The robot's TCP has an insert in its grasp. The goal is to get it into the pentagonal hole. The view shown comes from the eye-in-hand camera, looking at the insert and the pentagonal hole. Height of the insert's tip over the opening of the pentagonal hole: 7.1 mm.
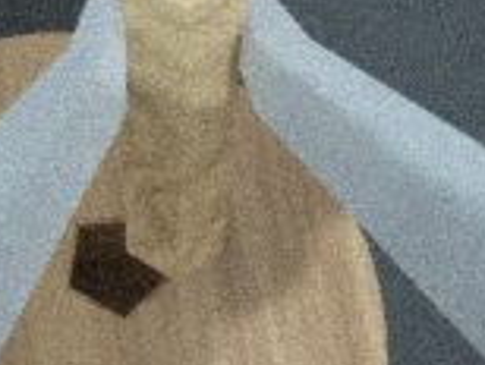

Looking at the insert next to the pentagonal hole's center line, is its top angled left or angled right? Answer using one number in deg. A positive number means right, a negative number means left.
-8

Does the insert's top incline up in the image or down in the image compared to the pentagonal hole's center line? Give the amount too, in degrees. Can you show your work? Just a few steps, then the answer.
Tip at (172, 238)
50 mm back along its center line: (179, 79)
If it were straight, that would be at (231, 159)
The difference has a component of 84.6 px up in the image
At about 5.84 px/mm, that's 84.6 / 5.84 = 14.5 mm
Its top leans asin(14.5 / 50) = 17° that way, so its tip points down in the image
Final answer: Up, 17°

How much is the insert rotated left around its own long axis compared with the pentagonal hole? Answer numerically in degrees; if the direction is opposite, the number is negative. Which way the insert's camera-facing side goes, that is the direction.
8

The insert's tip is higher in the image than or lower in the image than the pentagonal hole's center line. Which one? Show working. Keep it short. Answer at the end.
Tip at (172, 238), pentagonal hole at (117, 263)
Gap along the axis ≈ 7.1 mm
Pushed straight in, it lands at (166, 247)
Its miss has a component of 17.1 px up in the image
Scale that way ≈ 4.85 px/mm
Offset = 17.1 / 4.85 = 3.5 mm
Final answer: Higher

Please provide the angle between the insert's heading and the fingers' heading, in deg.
59°

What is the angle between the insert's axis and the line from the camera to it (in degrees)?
31°

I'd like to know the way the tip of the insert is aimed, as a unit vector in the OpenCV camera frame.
[0.06, 0.64, 0.76]
